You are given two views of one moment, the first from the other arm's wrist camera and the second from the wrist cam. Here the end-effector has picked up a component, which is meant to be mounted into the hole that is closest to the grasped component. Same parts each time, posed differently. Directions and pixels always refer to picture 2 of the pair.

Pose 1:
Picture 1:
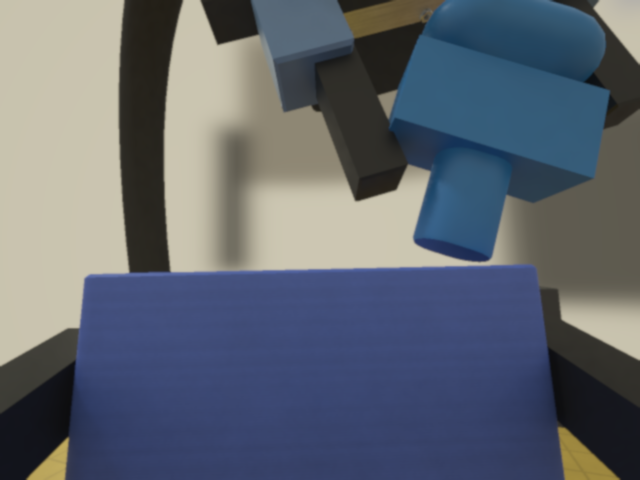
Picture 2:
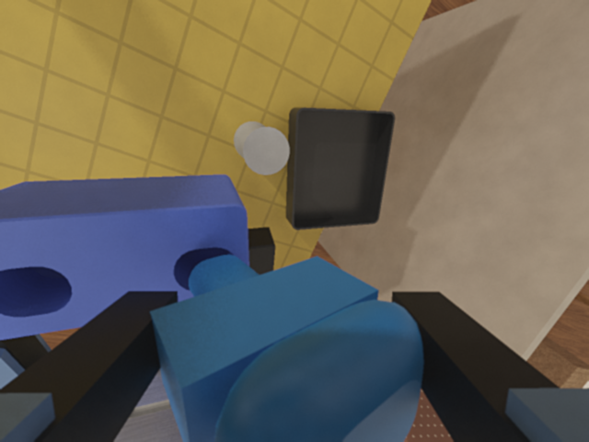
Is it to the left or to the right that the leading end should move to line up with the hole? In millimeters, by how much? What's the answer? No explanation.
Left, 3.0 mm
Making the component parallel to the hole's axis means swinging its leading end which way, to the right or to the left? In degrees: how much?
Right, 19°

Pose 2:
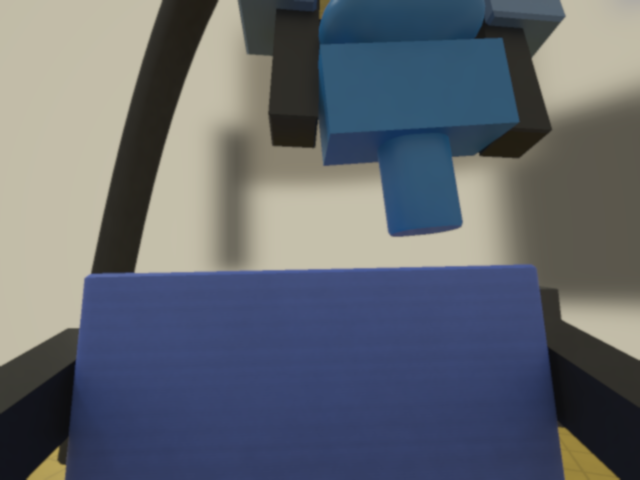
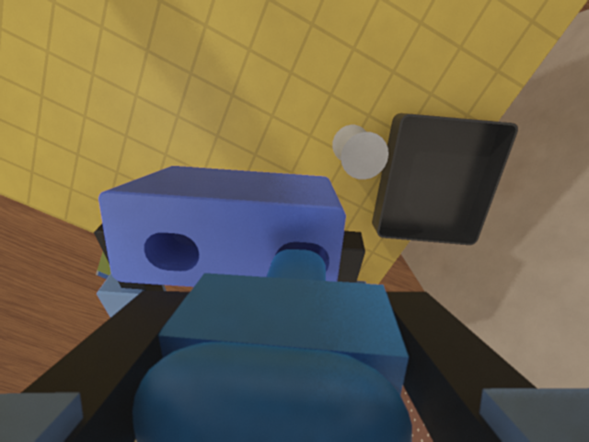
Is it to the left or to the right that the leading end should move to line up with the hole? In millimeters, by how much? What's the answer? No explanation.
Right, 1.4 mm
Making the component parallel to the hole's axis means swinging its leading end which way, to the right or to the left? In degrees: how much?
Left, 5°

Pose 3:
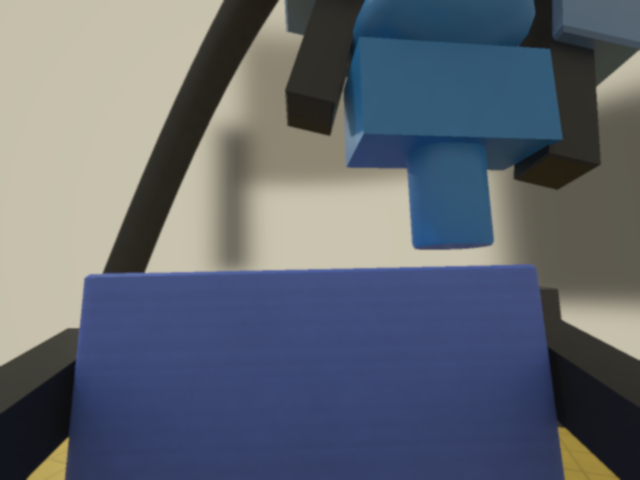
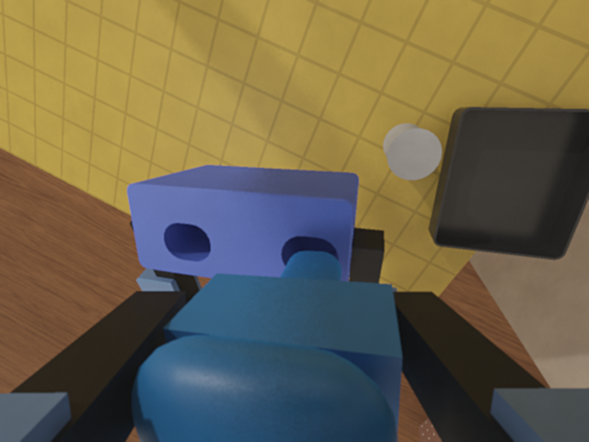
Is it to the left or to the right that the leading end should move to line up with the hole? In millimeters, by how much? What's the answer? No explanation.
Left, 3.3 mm

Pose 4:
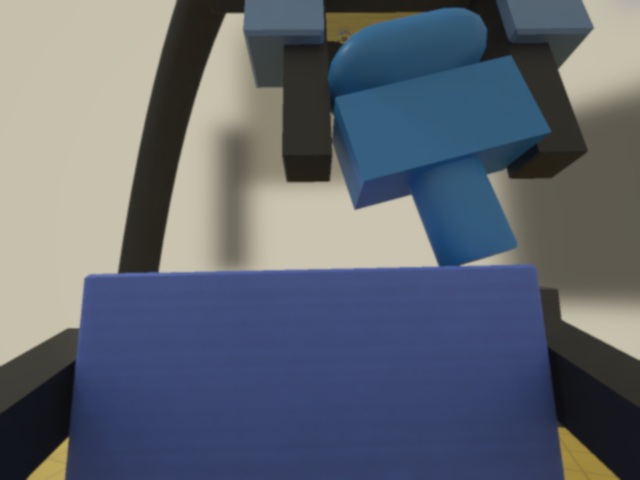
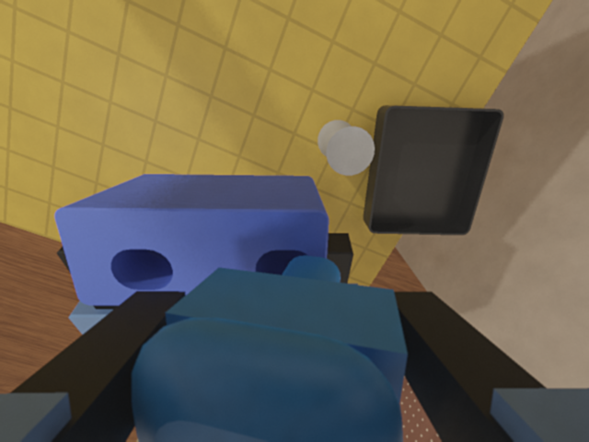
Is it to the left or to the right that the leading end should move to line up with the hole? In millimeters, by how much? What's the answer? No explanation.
Left, 10.0 mm
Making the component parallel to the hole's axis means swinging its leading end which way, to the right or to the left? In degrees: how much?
Left, 14°

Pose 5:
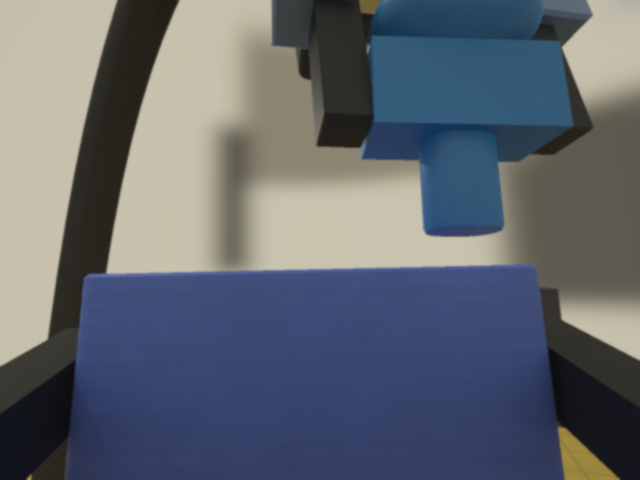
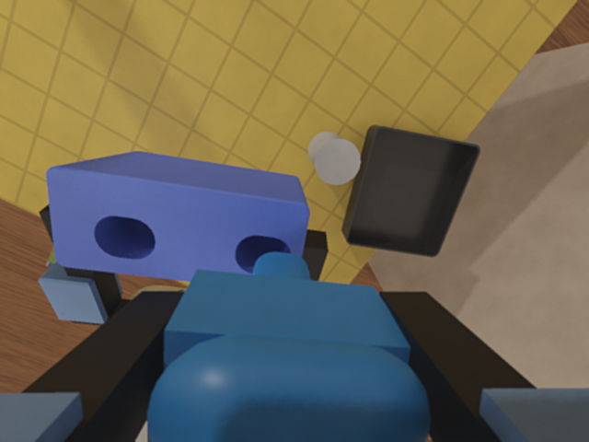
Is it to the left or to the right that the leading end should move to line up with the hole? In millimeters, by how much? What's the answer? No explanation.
Left, 6.8 mm
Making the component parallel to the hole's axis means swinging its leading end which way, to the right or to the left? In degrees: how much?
Right, 2°
